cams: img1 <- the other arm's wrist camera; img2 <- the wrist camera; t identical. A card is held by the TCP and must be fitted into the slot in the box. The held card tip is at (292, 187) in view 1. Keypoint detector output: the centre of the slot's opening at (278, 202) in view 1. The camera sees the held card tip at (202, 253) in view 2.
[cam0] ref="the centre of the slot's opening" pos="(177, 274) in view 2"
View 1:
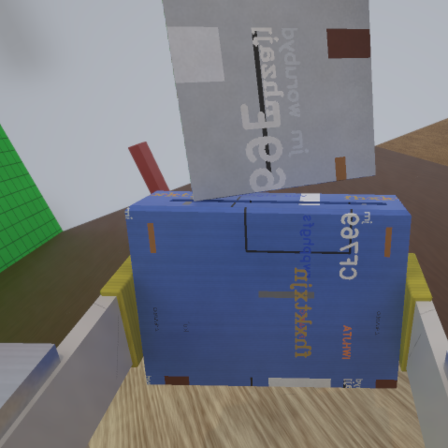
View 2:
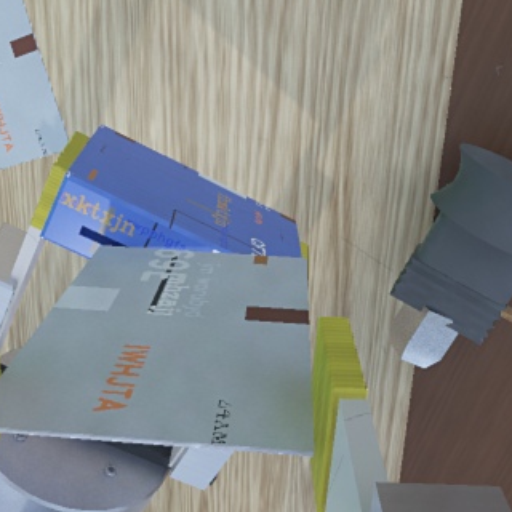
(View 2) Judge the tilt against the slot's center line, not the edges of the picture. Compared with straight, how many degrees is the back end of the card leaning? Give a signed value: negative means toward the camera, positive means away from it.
-4°

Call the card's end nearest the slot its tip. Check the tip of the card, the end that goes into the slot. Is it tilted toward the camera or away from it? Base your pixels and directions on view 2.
Away from it

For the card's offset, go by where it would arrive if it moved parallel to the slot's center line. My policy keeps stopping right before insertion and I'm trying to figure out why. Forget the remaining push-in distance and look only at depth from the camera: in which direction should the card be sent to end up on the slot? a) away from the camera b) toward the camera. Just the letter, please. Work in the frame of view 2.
a

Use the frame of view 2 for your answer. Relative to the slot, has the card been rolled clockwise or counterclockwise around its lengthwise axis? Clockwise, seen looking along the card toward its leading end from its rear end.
Counterclockwise

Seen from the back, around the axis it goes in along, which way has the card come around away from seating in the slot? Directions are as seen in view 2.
Counterclockwise

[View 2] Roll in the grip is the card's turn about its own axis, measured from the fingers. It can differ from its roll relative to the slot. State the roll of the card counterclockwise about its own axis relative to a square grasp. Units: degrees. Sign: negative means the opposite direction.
0

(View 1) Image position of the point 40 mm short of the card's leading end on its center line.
(277, 31)

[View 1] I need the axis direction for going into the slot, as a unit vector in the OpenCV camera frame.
[-0.02, 0.95, 0.31]

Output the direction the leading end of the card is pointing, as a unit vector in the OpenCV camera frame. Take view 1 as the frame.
[0.07, 0.96, 0.27]

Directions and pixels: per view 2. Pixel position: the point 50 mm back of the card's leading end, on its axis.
(173, 337)

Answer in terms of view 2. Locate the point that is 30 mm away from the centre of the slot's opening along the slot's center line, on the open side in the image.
(167, 330)

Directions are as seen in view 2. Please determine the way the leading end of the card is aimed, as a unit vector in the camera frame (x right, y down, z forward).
[0.07, -0.40, 0.91]

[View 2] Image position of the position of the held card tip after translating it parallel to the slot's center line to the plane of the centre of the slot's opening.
(203, 250)

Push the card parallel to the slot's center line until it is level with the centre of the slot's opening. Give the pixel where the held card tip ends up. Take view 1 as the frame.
(292, 194)
